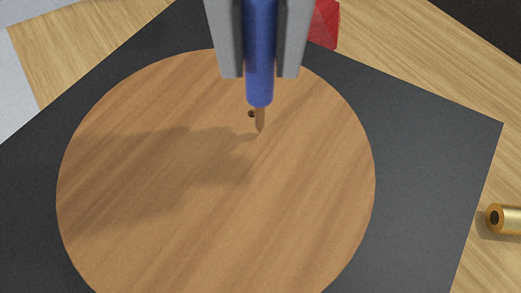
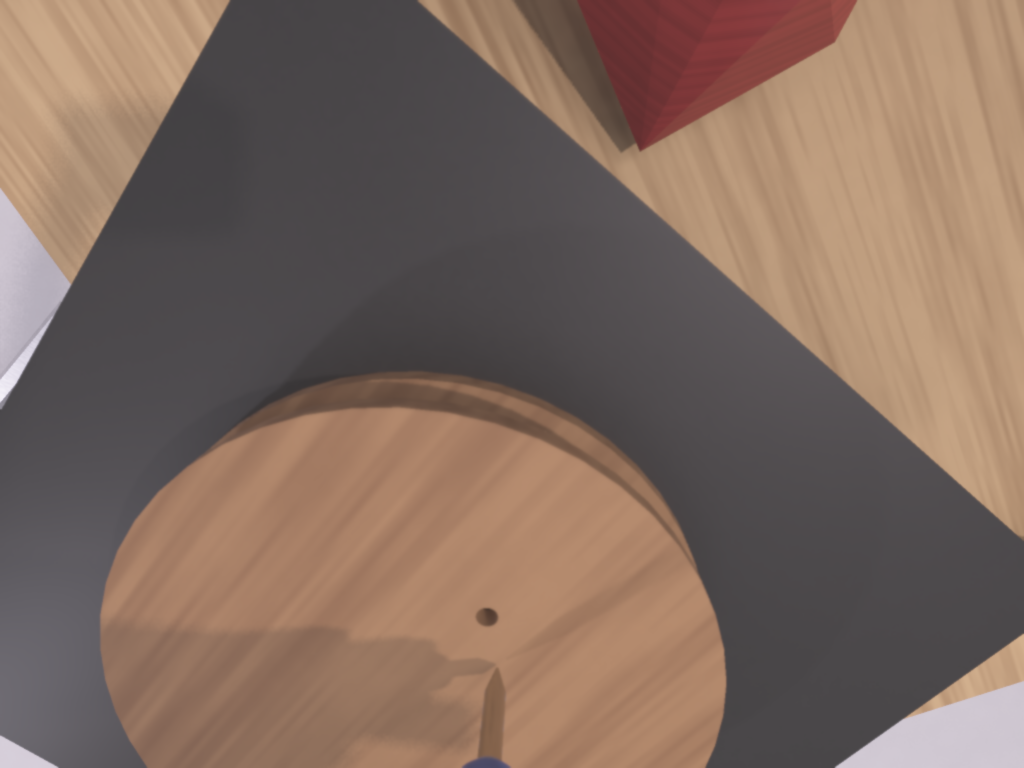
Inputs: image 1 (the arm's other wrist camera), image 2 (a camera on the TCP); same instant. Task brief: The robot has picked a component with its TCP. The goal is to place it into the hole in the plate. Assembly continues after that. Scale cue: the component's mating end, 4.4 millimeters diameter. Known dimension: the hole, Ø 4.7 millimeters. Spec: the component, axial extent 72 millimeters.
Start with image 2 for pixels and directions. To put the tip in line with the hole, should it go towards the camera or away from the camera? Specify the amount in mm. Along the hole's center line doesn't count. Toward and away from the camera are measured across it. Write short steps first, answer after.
Image 2: tip at [497, 668], hole at [487, 617]
Image 1: tip at [259, 132], hole at [252, 113]
Let g be the gap along the axis, d the offset away from image 2's camera, and s the offset to the right in image 2
s ≈ 3.2 mm
In image 2 it looks 9.7 mm out along the axis: 0.64 g + 0.76 d - 0.01 s = 9.7
In image 1 it looks -8.8 mm out along the axis: 0.6 g - 0.8 d - 0.01 s = -8.8
Solving: g = 1.2 mm, d = 11.8 mm
Answer: 11.8 mm towards
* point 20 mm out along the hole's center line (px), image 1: [251, 84]
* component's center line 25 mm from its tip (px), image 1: [259, 97]
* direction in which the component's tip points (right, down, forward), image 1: [0.00, 0.51, 0.86]
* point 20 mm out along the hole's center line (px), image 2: [477, 695]
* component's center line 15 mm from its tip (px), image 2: [492, 729]
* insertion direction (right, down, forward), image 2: [0.04, -0.33, 0.94]
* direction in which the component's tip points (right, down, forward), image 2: [0.04, -0.33, 0.94]
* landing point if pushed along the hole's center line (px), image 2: [497, 664]
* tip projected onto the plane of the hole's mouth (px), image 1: [259, 134]
